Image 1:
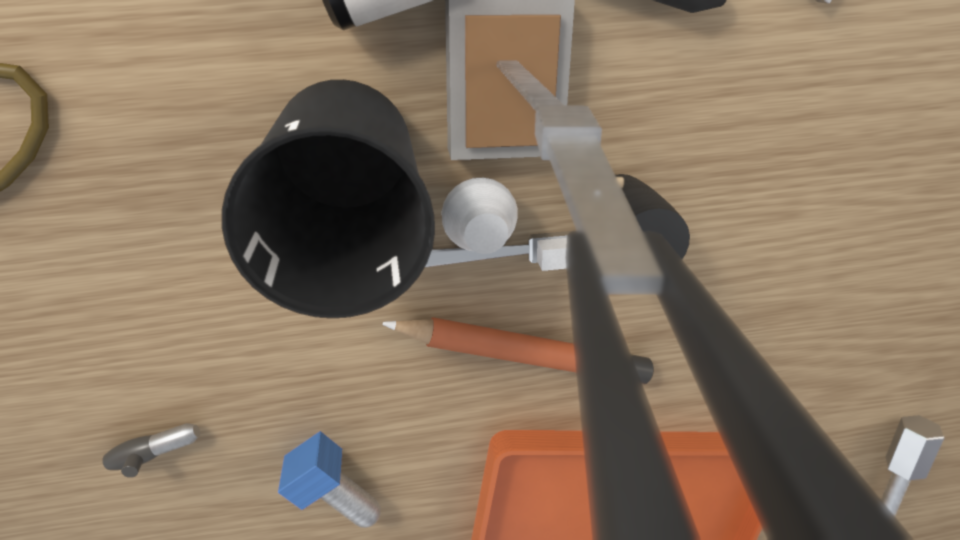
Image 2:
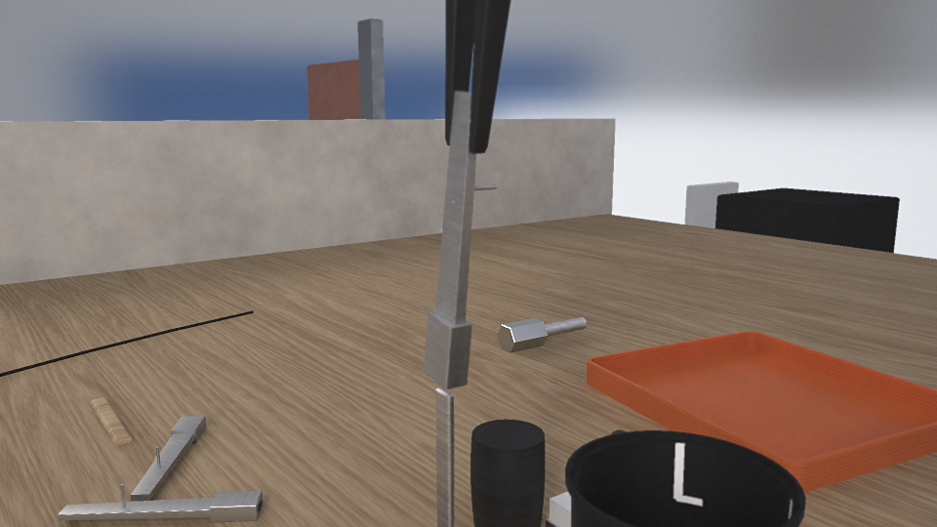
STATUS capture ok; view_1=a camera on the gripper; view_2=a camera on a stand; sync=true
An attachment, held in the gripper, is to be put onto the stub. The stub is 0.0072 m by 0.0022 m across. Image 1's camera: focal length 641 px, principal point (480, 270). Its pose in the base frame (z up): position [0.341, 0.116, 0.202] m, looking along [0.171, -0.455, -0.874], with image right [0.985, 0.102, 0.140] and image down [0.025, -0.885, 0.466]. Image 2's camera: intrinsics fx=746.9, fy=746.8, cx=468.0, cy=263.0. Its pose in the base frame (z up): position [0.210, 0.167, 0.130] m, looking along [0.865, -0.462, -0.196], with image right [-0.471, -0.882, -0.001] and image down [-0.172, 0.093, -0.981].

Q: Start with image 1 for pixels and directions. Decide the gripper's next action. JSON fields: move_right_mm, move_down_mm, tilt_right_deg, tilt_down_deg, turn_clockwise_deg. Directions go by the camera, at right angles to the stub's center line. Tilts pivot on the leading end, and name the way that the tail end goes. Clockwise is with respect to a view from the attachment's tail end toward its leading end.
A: {"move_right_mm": -0.1, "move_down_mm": -0.2, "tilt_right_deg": 8, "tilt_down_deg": 0, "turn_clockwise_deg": 0}
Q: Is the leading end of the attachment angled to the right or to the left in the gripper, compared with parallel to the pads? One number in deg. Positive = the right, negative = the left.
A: 0
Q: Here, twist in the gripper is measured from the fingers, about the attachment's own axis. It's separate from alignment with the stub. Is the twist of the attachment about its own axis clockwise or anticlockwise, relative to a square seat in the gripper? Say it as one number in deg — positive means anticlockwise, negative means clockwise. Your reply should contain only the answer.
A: 0
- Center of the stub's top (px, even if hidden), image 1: (557, 116)
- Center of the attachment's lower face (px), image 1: (561, 120)
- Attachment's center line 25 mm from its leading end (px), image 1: (576, 154)
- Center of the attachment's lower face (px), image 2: (445, 378)
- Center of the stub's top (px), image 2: (444, 390)
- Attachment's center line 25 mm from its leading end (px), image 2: (451, 292)
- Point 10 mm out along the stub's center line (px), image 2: (444, 355)
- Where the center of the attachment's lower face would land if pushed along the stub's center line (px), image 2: (445, 390)
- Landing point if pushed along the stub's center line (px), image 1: (557, 116)
